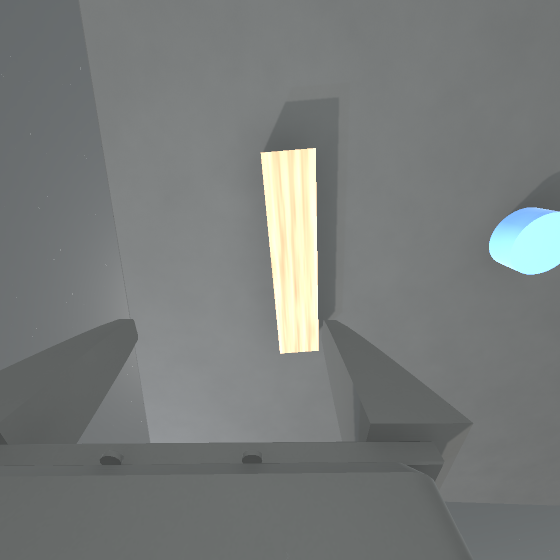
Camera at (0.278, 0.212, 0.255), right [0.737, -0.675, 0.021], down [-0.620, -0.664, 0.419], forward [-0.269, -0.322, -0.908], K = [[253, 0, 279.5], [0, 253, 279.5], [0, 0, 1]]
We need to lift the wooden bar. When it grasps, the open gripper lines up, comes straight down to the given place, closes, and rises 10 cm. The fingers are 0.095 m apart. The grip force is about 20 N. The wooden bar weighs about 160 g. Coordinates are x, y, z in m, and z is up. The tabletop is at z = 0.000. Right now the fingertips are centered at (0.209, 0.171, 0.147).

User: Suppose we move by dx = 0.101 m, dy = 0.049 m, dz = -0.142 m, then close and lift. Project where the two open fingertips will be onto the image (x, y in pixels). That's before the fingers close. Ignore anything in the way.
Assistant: (238, 126) and (349, 129)

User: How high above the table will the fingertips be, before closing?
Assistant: 0.005 m

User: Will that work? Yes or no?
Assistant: No

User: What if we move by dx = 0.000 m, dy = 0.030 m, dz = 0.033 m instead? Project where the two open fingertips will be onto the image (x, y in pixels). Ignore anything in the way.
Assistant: (15, 333) and (286, 334)

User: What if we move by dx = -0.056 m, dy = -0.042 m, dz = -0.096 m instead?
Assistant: (188, 328) and (286, 329)

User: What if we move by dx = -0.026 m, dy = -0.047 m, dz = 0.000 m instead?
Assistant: (179, 401) and (337, 400)

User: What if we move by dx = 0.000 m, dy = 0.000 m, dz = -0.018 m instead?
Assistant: (152, 310) and (317, 311)
